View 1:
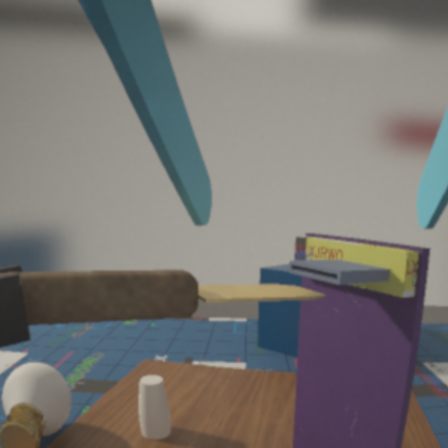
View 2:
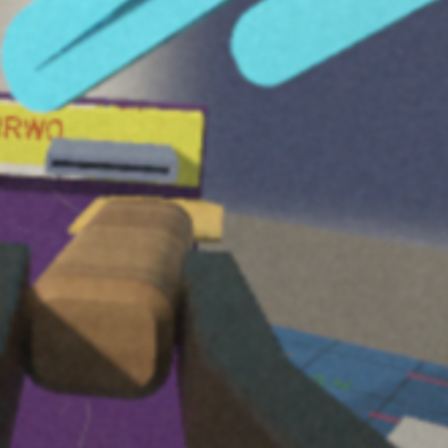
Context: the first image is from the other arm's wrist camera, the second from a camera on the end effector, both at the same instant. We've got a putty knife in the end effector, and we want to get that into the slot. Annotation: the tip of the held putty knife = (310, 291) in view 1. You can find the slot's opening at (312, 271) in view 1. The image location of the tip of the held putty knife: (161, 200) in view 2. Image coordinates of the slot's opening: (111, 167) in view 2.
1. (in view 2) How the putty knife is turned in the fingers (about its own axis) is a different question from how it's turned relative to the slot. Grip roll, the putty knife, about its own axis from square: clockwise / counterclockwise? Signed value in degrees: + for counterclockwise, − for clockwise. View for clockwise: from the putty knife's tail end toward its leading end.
0
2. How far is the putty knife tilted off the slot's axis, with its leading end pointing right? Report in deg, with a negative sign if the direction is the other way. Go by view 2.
+7
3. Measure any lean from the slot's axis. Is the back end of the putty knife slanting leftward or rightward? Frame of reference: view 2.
It slants leftward.
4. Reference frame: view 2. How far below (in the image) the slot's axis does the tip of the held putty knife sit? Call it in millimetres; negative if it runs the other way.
+5.7
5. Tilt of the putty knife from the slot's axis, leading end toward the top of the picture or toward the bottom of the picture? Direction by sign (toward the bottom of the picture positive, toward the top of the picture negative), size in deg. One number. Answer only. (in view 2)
+3
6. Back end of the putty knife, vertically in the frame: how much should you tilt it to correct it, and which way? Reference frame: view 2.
3°, down
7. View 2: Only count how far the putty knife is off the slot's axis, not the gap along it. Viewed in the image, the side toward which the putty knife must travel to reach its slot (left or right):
Left
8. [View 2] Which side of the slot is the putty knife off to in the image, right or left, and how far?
Right, 11.3 mm
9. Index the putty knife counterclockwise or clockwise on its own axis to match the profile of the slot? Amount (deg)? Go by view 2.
1° clockwise
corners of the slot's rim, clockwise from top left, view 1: (291, 264), (337, 274), (336, 279), (291, 269)
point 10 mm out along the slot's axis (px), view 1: (292, 272)
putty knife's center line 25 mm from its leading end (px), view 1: (247, 292)
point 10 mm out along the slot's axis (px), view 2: (111, 174)
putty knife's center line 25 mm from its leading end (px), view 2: (152, 218)
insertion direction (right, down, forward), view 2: [0.02, -0.04, 1.00]
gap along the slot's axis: 10.5 mm
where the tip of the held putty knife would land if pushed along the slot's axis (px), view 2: (159, 191)
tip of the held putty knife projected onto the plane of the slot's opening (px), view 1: (331, 289)
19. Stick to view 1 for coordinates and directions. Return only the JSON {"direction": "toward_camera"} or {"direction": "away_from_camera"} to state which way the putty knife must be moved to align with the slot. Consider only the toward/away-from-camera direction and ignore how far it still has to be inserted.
{"direction": "away_from_camera"}
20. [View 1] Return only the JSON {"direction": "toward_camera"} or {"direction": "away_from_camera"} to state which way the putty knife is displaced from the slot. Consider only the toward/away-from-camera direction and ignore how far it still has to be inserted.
{"direction": "toward_camera"}
